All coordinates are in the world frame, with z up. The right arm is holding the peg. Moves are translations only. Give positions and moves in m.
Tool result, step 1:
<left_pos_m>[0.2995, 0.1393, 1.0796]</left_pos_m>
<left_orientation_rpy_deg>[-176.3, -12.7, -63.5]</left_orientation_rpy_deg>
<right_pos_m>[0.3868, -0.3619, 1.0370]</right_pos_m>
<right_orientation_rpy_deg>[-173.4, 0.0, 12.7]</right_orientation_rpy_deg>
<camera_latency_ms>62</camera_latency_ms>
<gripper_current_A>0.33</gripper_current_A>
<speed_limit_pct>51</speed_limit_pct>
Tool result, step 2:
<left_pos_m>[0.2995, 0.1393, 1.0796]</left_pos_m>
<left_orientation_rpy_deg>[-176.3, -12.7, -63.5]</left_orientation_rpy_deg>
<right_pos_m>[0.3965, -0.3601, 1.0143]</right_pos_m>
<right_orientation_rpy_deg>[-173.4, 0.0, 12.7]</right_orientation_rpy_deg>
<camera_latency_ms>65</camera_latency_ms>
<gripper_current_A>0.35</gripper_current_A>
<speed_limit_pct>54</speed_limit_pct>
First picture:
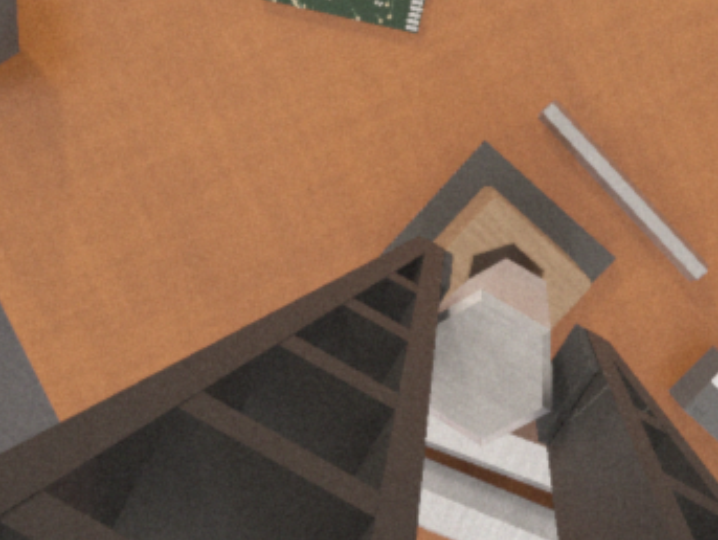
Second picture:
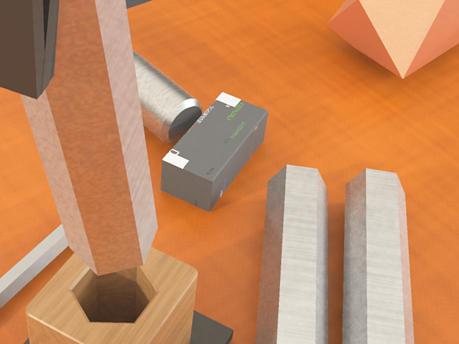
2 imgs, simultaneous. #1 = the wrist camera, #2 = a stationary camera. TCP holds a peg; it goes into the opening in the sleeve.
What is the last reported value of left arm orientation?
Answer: [-176.3, -12.7, -63.5]
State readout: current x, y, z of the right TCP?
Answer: [0.3965, -0.3601, 1.0143]
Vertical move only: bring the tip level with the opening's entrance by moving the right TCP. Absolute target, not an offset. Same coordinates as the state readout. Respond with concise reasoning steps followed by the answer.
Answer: Now at [0.3965, -0.3601, 1.0143]
Move by [0.0000, 0.0000, -0.0221]
x: 0.3965 + 0.0000 = 0.3965
y: -0.3601 + 0.0000 = -0.3601
z: 1.0143 - 0.0221 = 0.9922
=> [0.3965, -0.3601, 0.9922]
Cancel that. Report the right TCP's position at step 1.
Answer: [0.3868, -0.3619, 1.0370]
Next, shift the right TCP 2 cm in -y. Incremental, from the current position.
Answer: [0.0000, -0.0200, 0.0000]
